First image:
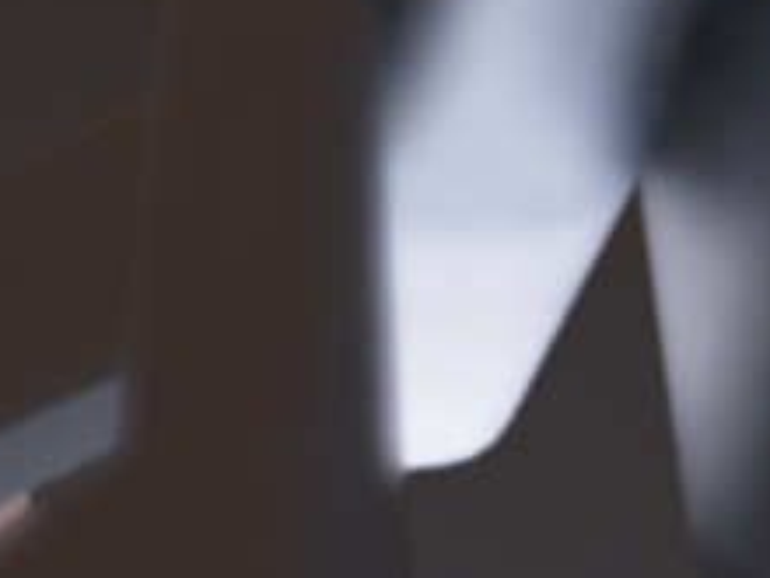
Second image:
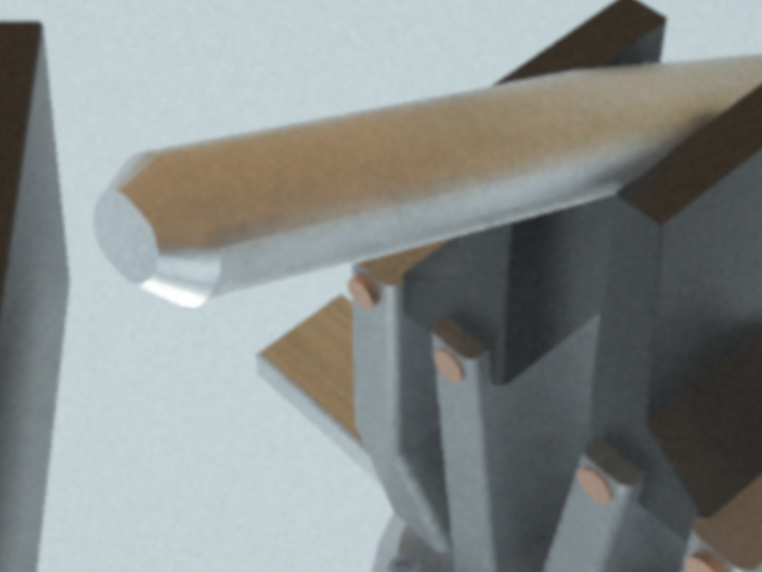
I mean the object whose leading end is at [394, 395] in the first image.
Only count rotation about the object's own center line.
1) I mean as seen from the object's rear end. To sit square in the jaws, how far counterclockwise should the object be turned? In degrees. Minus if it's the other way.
-6
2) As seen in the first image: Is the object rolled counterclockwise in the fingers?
yes
